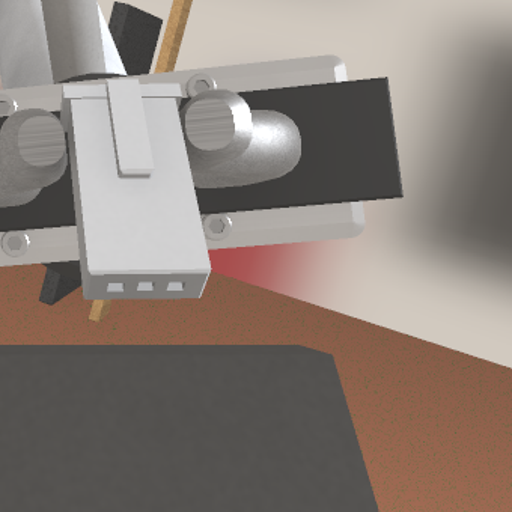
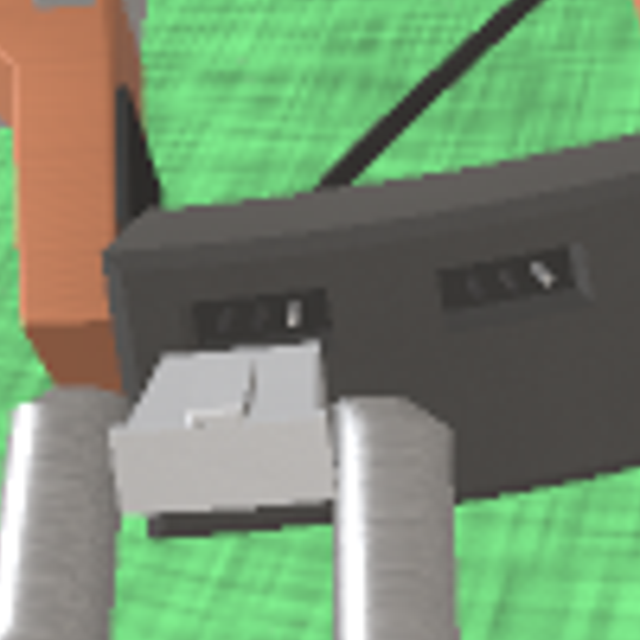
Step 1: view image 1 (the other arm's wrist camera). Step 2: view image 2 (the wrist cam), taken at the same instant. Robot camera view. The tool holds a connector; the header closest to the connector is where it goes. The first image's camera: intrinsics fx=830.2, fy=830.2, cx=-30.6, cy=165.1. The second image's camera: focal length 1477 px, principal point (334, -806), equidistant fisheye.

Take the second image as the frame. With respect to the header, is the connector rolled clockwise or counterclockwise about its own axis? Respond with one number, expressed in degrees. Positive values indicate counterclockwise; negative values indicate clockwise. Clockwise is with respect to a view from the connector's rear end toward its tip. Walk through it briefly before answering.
Across its tip, its midline runs from (168, 385) to (323, 372)
Matched to the header, that would run from (169, 387) to (323, 371)
So it's rolled about 1° clockwise
Answer: -1
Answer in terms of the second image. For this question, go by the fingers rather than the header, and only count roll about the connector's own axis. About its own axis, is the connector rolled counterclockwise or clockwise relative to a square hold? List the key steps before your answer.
Across its tip, its midline runs from (168, 385) to (323, 372)
Square in the fingers, that would run from (168, 377) to (324, 381)
So it's rolled about 7° counterclockwise
Answer: counterclockwise
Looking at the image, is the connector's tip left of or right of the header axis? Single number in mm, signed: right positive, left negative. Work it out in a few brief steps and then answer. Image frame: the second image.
Tip at (246, 380), header at (256, 328)
Gap along the axis ≈ 10.6 mm
Pushed straight in, it lands at (253, 352)
Its miss has a component of 3.3 px left
Scale that way ≈ 11.97 px/mm
Offset = 3.3 / 11.97 = 0.3 mm
Answer: -0.3
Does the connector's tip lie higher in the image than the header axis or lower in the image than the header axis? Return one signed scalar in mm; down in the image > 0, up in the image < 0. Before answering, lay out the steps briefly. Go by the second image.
Tip at (246, 380), header at (256, 328)
Gap along the axis ≈ 10.6 mm
Pushed straight in, it lands at (253, 352)
Its miss has a component of 23.9 px down in the image
Scale that way ≈ 10.56 px/mm
Offset = 23.9 / 10.56 = 2.3 mm
Answer: 2.3
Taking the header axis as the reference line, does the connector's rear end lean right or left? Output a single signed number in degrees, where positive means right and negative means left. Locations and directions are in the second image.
0
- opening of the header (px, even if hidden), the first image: (159, 376)
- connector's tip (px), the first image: (146, 286)
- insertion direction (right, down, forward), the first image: [0.00, 0.78, -0.62]
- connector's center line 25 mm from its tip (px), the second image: (223, 467)
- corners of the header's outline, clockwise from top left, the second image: (177, 304), (325, 287), (336, 351), (187, 368)
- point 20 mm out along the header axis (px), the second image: (242, 381)
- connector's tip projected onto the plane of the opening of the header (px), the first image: (161, 387)
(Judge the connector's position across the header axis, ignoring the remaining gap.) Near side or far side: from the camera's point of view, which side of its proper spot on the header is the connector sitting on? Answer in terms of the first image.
Far side
